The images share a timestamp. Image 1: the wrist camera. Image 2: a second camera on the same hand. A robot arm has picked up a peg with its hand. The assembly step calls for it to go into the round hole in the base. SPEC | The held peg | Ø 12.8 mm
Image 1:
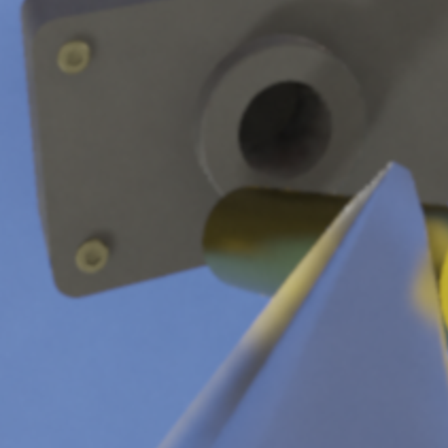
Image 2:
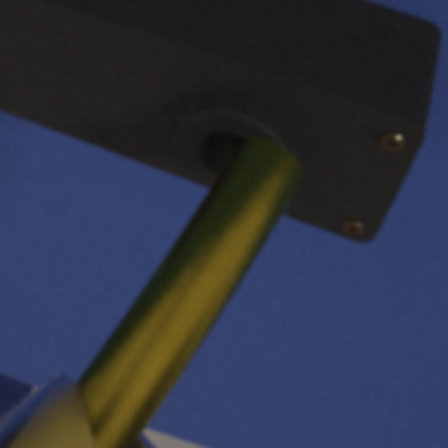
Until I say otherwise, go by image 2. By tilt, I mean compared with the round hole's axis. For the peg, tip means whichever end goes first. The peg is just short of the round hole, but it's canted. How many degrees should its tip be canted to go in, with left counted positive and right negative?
+7.6°
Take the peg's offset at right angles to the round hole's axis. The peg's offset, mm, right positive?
6.8 mm
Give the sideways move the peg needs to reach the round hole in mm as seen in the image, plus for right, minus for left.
-6.8 mm
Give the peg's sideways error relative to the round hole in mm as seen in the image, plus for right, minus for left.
+6.8 mm
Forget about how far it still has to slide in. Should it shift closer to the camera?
No
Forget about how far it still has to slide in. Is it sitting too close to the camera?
Yes
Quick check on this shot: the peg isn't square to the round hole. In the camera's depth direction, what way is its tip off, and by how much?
Toward the camera, 12.8°
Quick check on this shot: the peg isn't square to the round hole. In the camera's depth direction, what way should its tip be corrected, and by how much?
Away from the camera, 12.8°
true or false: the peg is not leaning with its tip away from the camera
true
